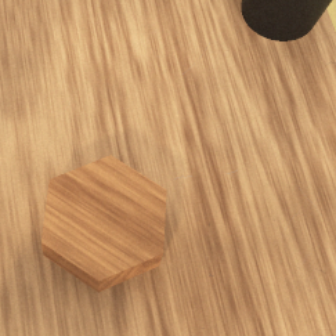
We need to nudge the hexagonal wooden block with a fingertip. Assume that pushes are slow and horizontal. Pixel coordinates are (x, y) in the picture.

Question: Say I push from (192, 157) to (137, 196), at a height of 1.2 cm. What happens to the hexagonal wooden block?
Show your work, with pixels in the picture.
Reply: In the picture, it goes mostly left.
The center of mass is at (104, 222).
The push's line passes through the center of mass.
Pushing left, through the center of mass, slides it with almost no turn.
Answer: It slides along with almost no turn.
